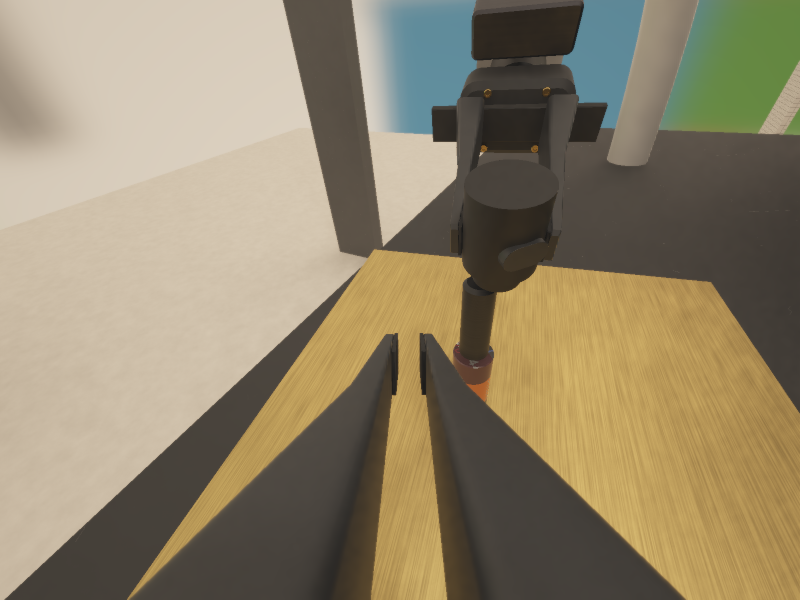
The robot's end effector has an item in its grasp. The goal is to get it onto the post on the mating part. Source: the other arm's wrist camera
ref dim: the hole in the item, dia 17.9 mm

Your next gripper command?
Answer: Swing the item's top 11 degrees away from the camera, pivoting on its bottom. Move the item 7 mm left and 1 mm away from the camera. Then guide it straight on.
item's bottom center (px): (496, 274)
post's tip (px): (480, 282)
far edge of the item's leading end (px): (498, 258)
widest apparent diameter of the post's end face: 27 px
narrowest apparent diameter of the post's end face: 16 px
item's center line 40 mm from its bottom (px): (507, 201)
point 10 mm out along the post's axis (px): (482, 265)
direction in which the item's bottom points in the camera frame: [0.10, 0.62, 0.77]
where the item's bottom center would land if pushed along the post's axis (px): (495, 284)
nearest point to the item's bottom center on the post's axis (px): (481, 272)
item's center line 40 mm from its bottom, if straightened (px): (507, 192)
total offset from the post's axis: 7 mm
